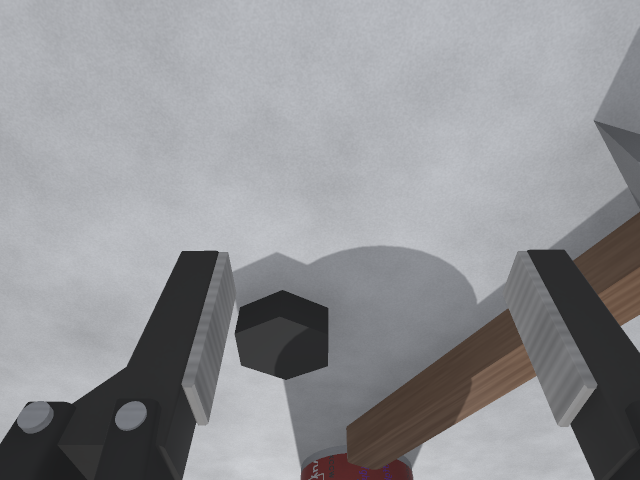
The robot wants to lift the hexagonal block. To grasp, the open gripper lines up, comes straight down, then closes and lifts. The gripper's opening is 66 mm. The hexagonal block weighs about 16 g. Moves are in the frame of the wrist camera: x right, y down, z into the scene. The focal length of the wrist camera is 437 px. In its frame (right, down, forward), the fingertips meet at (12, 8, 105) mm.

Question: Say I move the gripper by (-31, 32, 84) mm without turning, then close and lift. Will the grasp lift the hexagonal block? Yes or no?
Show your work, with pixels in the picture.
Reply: Open fingertips: (199, 331) and (351, 331)
Their height above the table: 7 mm
Way in: clear.
The fingers overlap it by 8 mm from their tips.
Width at the pads: 38 mm
Once gripped, the pads press on it head-on.
Weight: about 16 g
Center of mass: (284, 336), 4 mm horizontally from the middle of where it's gripped
The pads can hold that.
Answer: Yes
